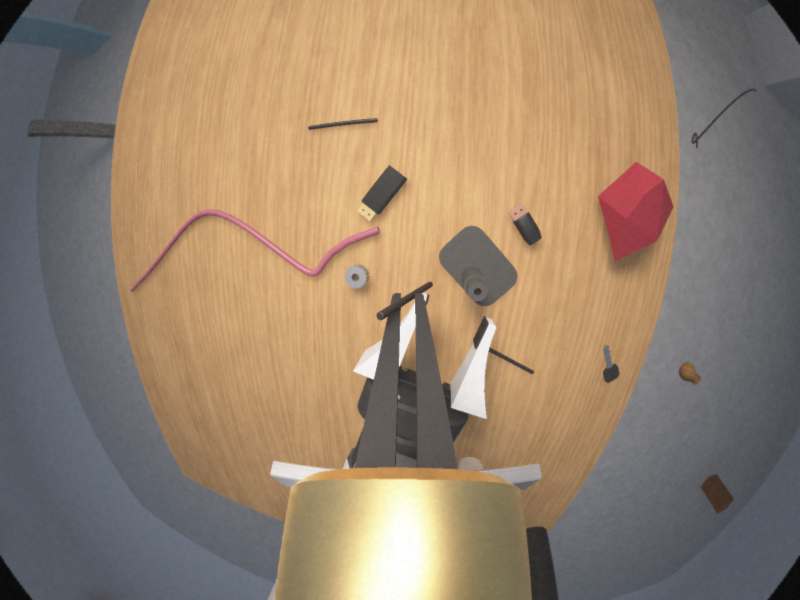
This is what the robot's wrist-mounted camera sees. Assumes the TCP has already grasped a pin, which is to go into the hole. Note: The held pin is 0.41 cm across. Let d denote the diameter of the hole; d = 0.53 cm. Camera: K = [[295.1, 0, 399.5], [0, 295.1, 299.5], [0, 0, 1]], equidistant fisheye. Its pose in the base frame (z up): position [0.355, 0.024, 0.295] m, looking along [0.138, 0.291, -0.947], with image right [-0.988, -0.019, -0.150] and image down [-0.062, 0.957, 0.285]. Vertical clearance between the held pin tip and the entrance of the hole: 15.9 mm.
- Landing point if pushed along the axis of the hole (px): (431, 278)
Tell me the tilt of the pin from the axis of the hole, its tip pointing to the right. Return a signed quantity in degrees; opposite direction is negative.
18
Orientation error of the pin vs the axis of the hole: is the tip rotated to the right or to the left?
Right
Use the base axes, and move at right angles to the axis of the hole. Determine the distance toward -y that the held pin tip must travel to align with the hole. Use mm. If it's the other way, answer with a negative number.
-7.1
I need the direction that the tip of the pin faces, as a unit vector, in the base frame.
[-0.30, -0.02, -0.95]
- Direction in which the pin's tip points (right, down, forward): [0.44, -0.27, 0.86]
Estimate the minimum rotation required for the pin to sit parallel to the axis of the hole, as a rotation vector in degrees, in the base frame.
[1, -18, 0]
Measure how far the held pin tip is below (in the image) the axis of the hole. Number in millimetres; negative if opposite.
-7.7
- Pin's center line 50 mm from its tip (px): (394, 307)
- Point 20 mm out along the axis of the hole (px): (480, 299)
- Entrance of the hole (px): (477, 291)
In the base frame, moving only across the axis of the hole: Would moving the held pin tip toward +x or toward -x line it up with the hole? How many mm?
-x, 32.6 mm
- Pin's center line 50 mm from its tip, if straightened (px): (424, 309)
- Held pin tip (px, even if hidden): (430, 284)
